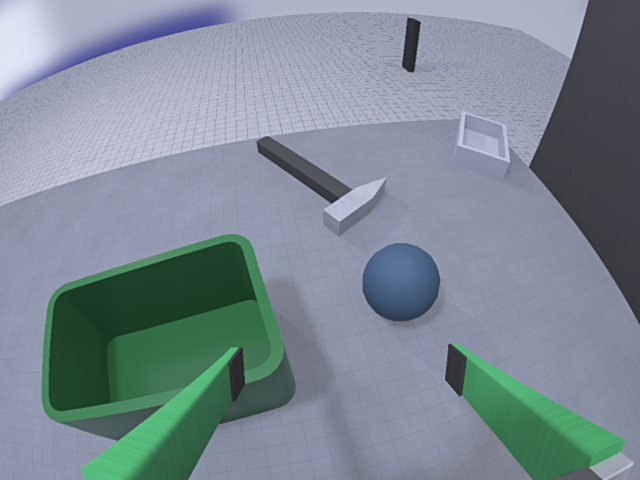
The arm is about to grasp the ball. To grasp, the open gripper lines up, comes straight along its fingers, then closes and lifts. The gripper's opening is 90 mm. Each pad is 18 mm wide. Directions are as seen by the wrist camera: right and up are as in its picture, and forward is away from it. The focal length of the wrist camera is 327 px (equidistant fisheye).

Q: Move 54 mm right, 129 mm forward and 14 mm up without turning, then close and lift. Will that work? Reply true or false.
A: true

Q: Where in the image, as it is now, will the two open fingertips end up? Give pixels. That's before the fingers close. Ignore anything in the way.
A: (345, 290) and (450, 287)

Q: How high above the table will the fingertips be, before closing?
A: 33 mm

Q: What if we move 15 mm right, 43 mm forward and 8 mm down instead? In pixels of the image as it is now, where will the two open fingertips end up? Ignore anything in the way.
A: (288, 351) and (443, 346)

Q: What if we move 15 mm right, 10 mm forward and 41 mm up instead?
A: (279, 272) and (472, 269)

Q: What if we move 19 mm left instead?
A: (203, 362) and (405, 365)

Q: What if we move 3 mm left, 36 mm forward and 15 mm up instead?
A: (252, 315) and (419, 314)

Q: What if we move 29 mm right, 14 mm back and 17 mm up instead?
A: (307, 340) and (519, 327)

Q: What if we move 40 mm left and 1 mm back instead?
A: (161, 358) and (358, 368)

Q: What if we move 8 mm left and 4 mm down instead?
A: (228, 372) and (430, 371)

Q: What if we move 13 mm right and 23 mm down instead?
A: (276, 412) and (466, 402)
